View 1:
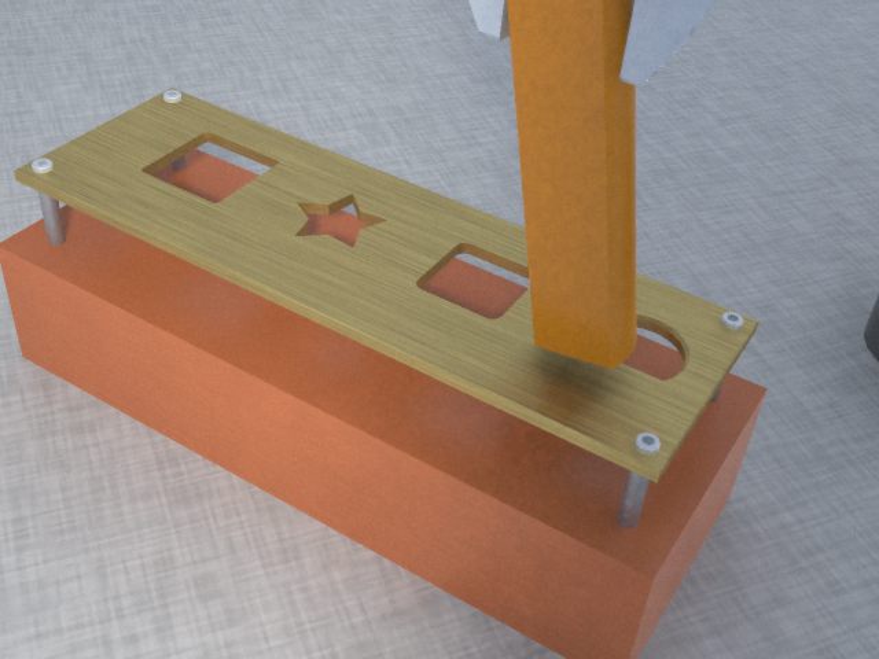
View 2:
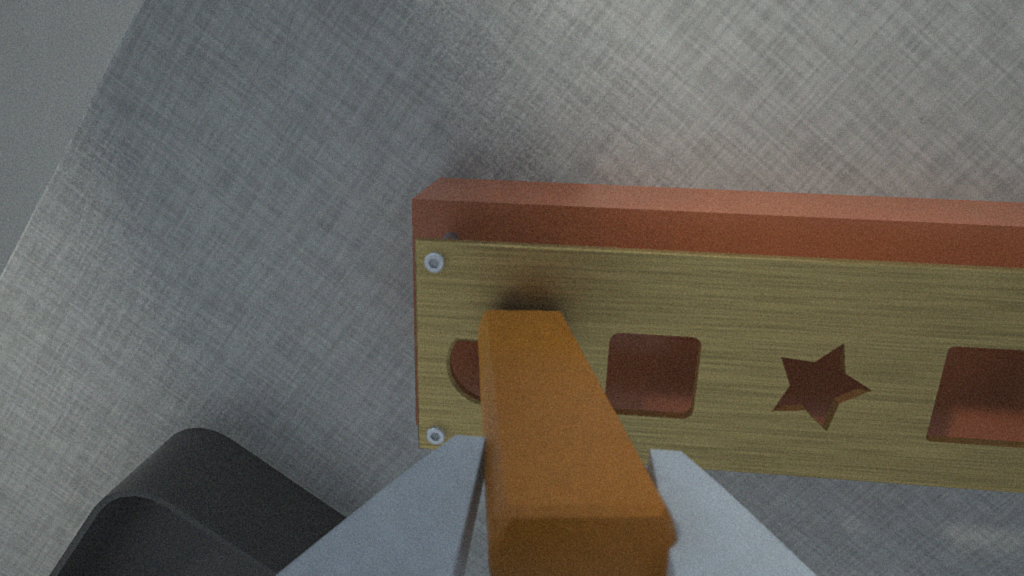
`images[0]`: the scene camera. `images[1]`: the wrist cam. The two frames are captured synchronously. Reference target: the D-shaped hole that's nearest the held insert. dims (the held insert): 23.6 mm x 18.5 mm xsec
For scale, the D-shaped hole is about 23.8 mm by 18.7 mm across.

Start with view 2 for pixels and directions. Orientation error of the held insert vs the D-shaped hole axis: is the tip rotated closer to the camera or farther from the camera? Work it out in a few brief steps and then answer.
Tip at (522, 334)
50 mm back along its center line: (542, 407)
If it were straight, that would be at (503, 430)
The difference has a component of 29.5 px closer to the camera
At about 4.6 px/mm, that's 29.5 / 4.6 = 6.4 mm
Its back end leans asin(6.4 / 50) = 7° that way, so its tip points farther from the camera
=> farther
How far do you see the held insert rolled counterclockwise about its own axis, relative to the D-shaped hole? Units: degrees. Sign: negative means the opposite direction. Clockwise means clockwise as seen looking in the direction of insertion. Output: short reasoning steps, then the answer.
Across its tip, its midline runs from (481, 333) to (562, 334)
Matched to the D-shaped hole, that would run from (481, 333) to (562, 334)
So it's rolled about 0°
=> 0
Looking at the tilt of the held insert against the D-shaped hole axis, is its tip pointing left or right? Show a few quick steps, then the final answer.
Tip at (522, 334)
50 mm back along its center line: (542, 407)
If it were straight, that would be at (503, 430)
The difference has a component of 32.7 px right
At about 5.19 px/mm, that's 32.7 / 5.19 = 6.3 mm
Its back end leans asin(6.3 / 50) = 7° that way, so its tip points left
=> left
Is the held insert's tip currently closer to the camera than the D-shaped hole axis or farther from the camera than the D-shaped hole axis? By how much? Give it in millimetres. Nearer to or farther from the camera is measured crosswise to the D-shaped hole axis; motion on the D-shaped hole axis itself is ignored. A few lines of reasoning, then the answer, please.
View 2: tip at (522, 334), D-shaped hole at (491, 366)
View 1: tip at (585, 343), D-shaped hole at (636, 346)
Let g be the gap along the axis, d the offset away from view 2's camera, and s the offset to the right in view 2
s ≈ 6.2 mm
In view 2 it looks -10.4 mm out along the axis: 0.43 g + 0.9 d - 0.03 s = -10.4
In view 1 it looks -1.9 mm out along the axis: 0.78 g + 0.56 d + 0.28 s = -1.9
Solving: g = 5.3 mm, d = -13.9 mm
=> closer, 13.9 mm
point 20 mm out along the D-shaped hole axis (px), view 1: (652, 280)
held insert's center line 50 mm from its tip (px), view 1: (577, 158)
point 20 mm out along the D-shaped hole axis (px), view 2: (481, 399)
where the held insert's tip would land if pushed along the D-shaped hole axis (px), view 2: (523, 326)
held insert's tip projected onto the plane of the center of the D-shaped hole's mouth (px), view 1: (581, 359)
